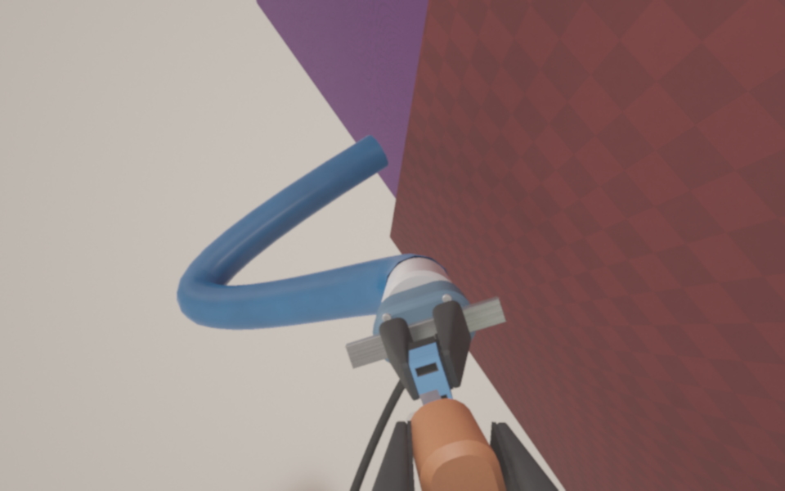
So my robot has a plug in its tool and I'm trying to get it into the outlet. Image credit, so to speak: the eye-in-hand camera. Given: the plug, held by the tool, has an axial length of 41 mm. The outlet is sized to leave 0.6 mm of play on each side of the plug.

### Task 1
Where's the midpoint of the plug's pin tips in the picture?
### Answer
(433, 410)
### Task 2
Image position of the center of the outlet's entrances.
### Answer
(432, 385)
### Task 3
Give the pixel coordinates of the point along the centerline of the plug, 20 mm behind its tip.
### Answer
(447, 445)
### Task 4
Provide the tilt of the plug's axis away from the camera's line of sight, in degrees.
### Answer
30
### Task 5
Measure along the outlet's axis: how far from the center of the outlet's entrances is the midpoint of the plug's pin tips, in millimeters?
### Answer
11.8 mm
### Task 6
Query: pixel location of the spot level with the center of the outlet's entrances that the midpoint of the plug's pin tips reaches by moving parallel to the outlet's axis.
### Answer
(431, 394)
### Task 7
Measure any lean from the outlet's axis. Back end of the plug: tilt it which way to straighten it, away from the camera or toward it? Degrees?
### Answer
Toward the camera, 2°
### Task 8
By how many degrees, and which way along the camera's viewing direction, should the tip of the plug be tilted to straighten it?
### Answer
2° away from the camera
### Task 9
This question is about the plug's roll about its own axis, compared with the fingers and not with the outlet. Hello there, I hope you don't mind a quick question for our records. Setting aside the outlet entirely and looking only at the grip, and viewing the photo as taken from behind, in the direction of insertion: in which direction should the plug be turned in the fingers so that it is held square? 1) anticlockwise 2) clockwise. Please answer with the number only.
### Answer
2
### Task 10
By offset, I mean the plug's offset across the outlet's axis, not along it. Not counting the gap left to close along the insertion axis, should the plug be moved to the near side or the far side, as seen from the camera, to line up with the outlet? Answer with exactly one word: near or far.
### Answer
near
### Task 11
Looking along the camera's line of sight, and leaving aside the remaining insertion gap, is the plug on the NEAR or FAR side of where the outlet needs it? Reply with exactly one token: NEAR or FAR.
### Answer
FAR
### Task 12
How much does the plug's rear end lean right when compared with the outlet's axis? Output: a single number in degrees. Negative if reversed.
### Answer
7
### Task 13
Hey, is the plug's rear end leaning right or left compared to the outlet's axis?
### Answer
right
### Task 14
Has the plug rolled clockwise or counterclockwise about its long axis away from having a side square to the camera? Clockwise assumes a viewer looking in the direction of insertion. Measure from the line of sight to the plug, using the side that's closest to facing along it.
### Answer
clockwise
